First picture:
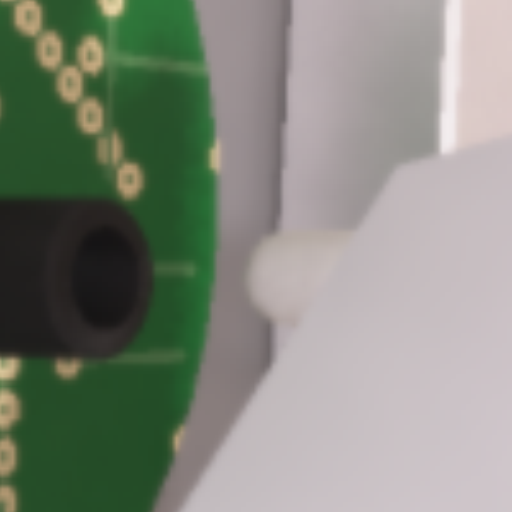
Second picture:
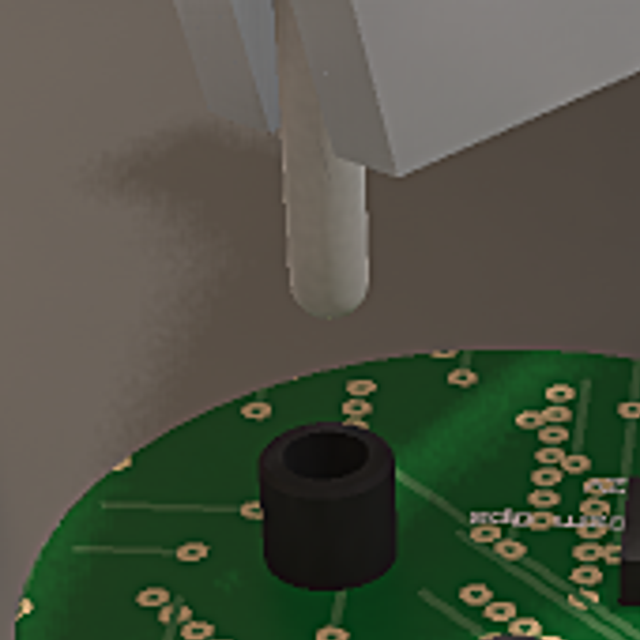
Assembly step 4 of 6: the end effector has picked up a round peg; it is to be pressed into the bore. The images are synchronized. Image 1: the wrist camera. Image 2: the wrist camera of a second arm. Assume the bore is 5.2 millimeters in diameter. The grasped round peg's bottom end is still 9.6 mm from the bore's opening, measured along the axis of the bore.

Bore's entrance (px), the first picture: [106, 278]
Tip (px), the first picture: [254, 278]
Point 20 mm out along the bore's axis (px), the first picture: [448, 281]
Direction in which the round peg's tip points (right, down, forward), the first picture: [-0.87, -0.01, 0.49]
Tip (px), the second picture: [330, 312]
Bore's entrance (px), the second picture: [325, 455]
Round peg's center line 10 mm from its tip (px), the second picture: [323, 152]
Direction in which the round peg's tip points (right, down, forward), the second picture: [0.04, 0.72, 0.69]
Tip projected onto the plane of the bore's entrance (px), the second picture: [338, 456]
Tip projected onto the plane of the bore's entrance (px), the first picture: [96, 277]
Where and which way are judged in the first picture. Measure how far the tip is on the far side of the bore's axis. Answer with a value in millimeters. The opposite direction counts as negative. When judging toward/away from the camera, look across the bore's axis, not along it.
-0.8
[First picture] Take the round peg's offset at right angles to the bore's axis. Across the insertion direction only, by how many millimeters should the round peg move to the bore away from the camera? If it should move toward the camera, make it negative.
+0.8 mm
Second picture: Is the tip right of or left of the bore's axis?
Right
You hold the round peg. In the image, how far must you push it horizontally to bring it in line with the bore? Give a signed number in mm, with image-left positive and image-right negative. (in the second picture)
+0.7 mm
